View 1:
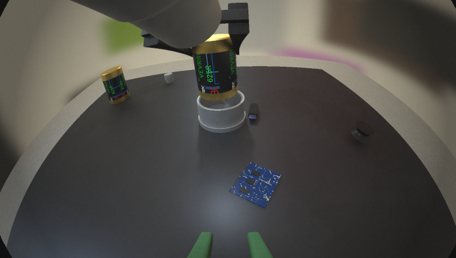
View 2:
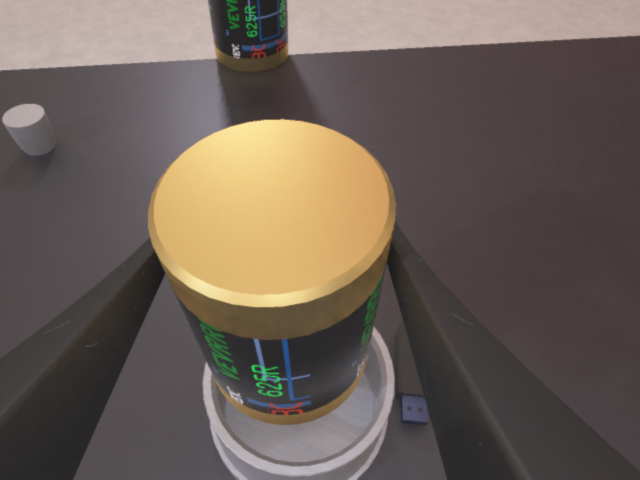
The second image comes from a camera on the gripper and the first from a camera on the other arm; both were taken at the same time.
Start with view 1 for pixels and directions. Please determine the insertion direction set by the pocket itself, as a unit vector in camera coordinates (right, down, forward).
[0.03, 0.79, 0.61]

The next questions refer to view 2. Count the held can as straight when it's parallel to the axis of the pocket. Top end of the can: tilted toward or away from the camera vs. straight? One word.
toward

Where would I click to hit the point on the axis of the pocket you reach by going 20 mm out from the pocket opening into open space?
(299, 350)

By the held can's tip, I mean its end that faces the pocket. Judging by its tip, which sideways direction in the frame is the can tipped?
Right

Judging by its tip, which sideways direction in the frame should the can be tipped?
Left

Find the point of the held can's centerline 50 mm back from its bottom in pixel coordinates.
(282, 282)

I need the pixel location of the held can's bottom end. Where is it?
(289, 346)

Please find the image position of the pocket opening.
(299, 372)

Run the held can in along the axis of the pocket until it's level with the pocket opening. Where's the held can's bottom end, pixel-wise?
(289, 352)

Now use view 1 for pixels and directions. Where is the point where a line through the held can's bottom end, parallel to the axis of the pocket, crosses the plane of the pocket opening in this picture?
(218, 95)

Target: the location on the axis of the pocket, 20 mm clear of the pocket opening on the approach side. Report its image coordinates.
(219, 86)

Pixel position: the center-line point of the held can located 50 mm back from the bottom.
(215, 63)

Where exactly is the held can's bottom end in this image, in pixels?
(218, 92)

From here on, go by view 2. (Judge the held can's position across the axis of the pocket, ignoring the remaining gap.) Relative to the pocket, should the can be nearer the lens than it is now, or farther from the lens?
Nearer

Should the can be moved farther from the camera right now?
No

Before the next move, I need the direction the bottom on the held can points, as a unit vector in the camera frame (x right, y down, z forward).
[0.00, 0.61, 0.80]

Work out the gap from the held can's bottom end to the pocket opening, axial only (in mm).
5.9 mm

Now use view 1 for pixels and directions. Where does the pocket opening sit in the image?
(220, 97)

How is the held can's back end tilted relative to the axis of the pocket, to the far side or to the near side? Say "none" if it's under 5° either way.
none

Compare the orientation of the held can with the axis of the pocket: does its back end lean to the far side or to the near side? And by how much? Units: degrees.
Near side, 1°
